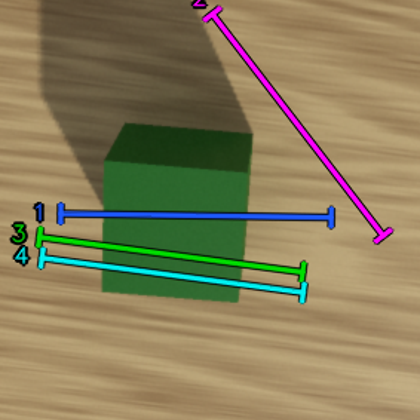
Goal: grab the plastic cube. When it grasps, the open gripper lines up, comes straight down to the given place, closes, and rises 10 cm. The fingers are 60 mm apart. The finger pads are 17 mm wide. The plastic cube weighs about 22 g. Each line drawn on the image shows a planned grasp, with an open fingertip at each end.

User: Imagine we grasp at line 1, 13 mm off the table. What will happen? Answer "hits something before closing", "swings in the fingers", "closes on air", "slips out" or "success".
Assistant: success
